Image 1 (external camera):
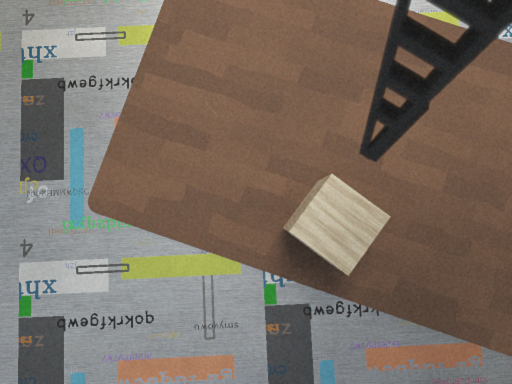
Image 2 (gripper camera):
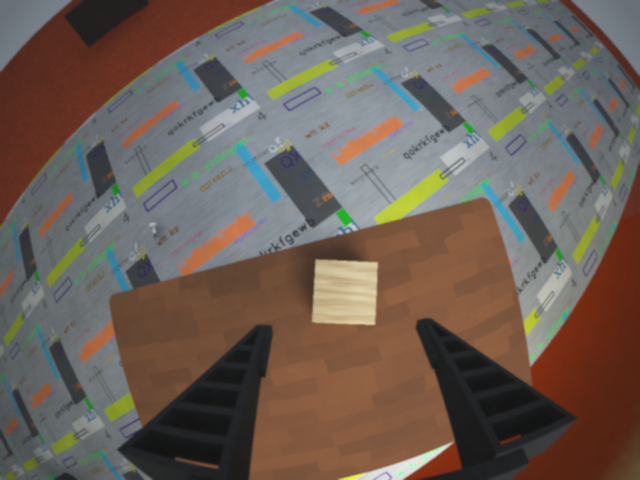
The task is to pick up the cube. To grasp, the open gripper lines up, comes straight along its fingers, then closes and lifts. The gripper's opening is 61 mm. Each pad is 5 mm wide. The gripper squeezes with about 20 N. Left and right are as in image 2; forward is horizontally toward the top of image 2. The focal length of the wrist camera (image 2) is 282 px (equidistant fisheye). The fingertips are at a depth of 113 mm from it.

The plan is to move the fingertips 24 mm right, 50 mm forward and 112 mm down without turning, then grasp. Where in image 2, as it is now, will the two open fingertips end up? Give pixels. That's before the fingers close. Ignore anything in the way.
(326, 251) and (398, 249)

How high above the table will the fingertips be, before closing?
20 mm

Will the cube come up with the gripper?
No

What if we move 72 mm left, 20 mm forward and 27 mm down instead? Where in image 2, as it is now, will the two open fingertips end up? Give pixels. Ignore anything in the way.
(159, 279) and (260, 281)

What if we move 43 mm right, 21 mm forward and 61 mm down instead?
(357, 284) and (445, 280)
